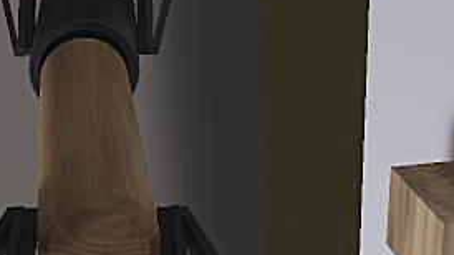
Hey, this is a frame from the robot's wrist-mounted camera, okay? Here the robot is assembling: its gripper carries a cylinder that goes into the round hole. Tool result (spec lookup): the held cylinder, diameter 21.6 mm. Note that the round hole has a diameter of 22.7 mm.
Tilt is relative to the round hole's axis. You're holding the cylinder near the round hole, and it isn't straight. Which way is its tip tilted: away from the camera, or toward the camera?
away

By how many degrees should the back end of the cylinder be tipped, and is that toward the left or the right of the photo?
3.2°, toward the left.
